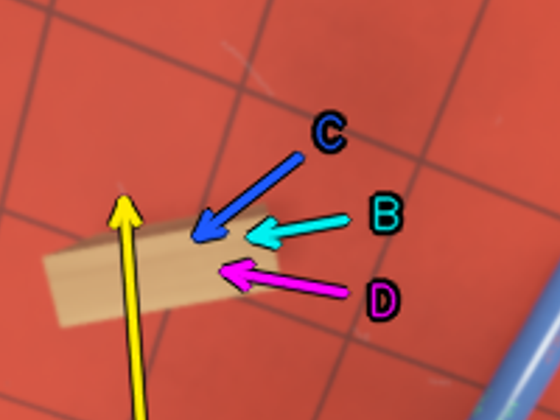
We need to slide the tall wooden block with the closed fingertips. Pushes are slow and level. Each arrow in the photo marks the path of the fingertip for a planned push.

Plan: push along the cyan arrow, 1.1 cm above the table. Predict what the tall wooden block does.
It slides along with almost no turn.
